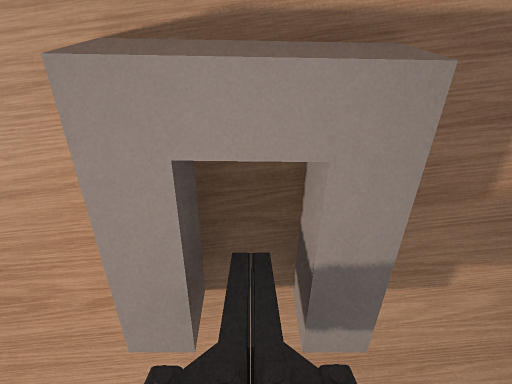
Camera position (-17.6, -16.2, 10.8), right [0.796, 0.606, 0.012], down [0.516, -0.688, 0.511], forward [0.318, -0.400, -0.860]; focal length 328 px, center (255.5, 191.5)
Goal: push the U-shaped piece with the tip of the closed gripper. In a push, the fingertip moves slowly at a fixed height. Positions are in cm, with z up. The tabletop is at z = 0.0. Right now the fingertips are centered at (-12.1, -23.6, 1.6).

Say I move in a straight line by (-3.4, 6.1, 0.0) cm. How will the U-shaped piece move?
It slides along with almost no turn.
